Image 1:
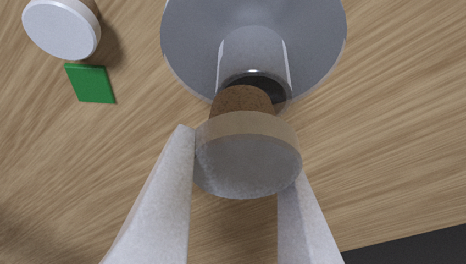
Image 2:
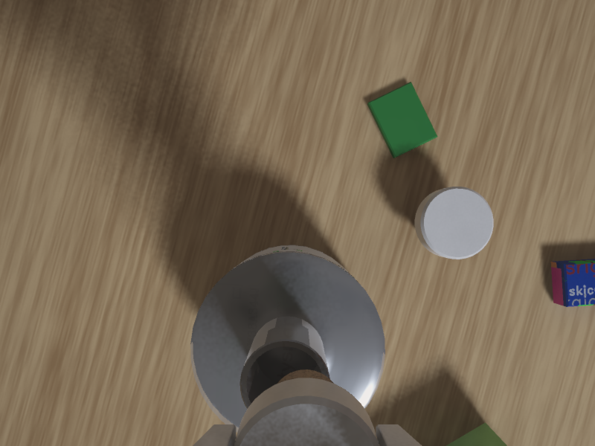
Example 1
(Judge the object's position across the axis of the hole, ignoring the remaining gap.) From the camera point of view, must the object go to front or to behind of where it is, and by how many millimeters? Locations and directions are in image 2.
To front, 1.4 mm
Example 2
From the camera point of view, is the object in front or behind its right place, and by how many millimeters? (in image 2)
Behind, 1.4 mm
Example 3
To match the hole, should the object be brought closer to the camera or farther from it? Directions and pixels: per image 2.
Closer
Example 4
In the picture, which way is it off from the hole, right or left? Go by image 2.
right
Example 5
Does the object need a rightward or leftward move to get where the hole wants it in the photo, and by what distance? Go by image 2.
Leftward, 5.6 mm
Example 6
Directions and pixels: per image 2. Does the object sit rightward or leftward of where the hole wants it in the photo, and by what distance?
Rightward, 5.6 mm
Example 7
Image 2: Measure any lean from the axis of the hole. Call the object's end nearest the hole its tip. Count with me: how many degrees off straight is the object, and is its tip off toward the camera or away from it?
2.2 degrees, toward the camera.
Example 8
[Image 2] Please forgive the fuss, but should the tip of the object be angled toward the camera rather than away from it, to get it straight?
No
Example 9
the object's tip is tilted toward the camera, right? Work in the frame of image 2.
yes
